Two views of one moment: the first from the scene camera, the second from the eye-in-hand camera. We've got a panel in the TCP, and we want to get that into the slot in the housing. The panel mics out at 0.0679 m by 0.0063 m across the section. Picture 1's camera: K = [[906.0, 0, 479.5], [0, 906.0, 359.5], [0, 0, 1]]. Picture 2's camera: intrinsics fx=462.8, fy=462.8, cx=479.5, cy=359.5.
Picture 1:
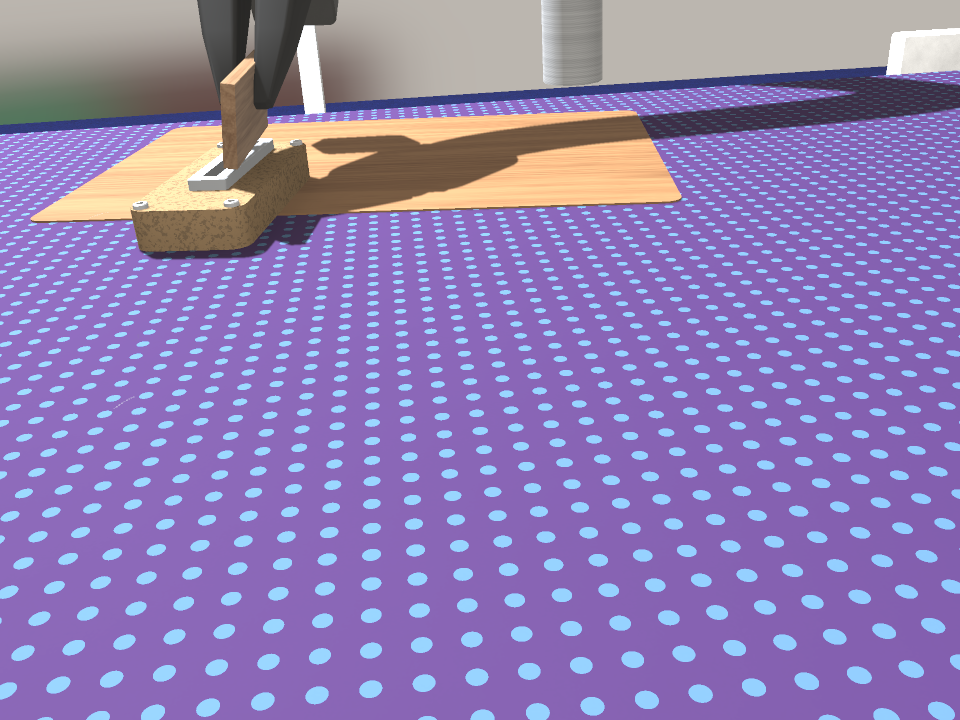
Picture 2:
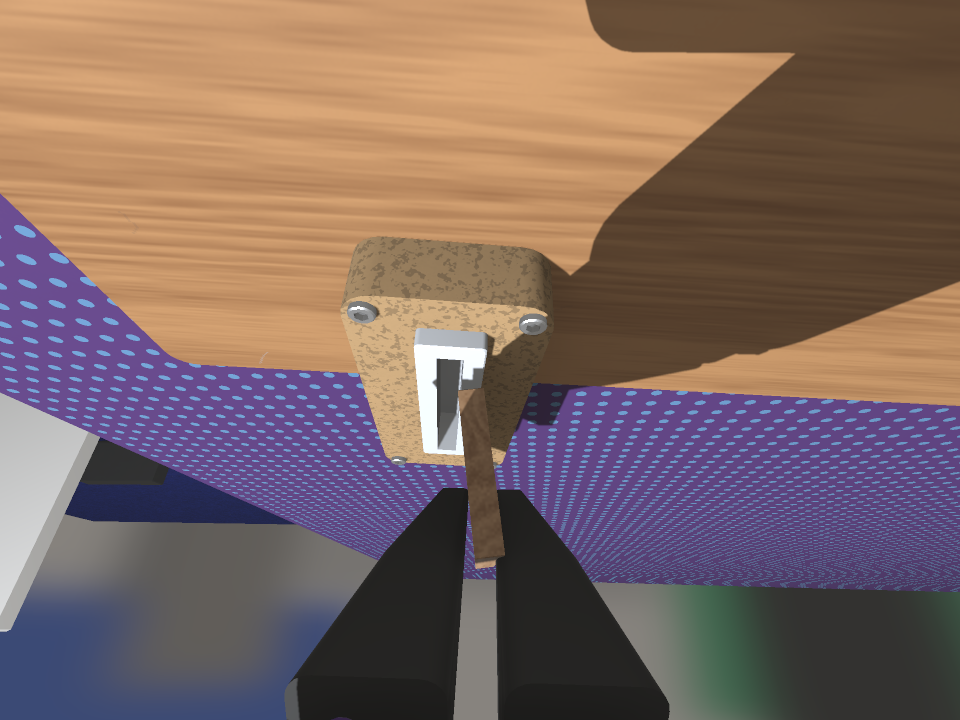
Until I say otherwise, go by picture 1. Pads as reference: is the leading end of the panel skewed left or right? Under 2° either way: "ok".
left

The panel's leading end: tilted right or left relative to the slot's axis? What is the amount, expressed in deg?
7.0° left

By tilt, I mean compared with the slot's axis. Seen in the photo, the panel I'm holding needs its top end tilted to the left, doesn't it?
Yes

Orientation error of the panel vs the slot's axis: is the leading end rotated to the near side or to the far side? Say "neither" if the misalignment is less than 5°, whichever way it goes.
far side

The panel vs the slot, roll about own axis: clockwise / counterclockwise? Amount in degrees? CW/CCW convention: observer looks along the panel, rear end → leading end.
4.1° counterclockwise

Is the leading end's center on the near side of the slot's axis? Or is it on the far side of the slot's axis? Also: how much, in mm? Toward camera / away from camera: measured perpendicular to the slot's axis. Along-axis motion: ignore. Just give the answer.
2 mm to the near side

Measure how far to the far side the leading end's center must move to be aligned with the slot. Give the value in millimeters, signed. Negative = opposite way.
2

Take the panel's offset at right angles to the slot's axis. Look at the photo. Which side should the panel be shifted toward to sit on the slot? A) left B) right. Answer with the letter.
A

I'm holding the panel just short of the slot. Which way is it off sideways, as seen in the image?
Right.
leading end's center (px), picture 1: [247, 146]
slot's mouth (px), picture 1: [233, 157]
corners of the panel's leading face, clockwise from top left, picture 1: [255, 125], [267, 126], [237, 169], [223, 168]
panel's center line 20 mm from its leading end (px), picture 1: [245, 104]
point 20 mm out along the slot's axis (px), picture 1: [226, 115]
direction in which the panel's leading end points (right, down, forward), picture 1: [-0.10, 0.86, 0.50]
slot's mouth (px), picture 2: [448, 414]
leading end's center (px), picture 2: [472, 430]
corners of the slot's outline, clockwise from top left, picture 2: [436, 358], [464, 360], [455, 450], [437, 449]
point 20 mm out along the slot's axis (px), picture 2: [443, 477]
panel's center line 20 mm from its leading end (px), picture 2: [479, 497]
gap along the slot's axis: 5 mm
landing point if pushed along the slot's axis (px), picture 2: [472, 415]
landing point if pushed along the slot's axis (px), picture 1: [248, 156]

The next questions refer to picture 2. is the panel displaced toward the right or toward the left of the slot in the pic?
toward the right

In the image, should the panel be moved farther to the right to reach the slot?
No
